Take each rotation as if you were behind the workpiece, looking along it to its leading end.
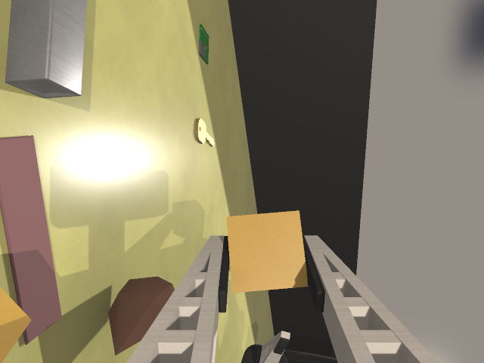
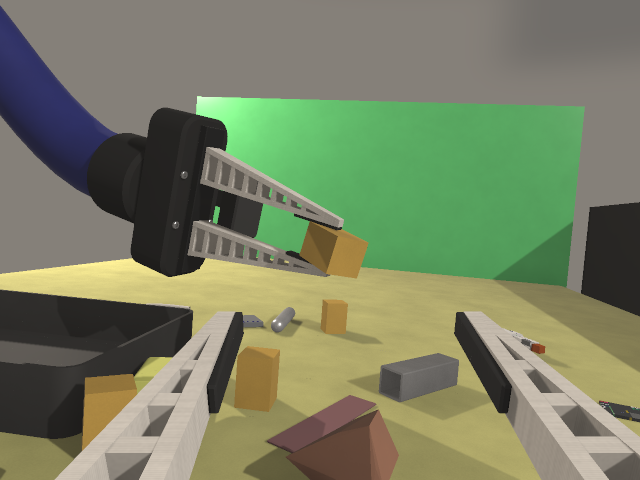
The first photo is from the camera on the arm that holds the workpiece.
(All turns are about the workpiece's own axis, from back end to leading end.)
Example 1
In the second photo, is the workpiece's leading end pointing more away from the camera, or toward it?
Toward
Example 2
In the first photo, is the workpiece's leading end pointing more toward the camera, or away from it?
Away
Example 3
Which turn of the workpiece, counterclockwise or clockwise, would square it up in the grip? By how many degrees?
Clockwise, 4.8°
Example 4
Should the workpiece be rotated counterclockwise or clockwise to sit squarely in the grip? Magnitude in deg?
Clockwise, 4.8°
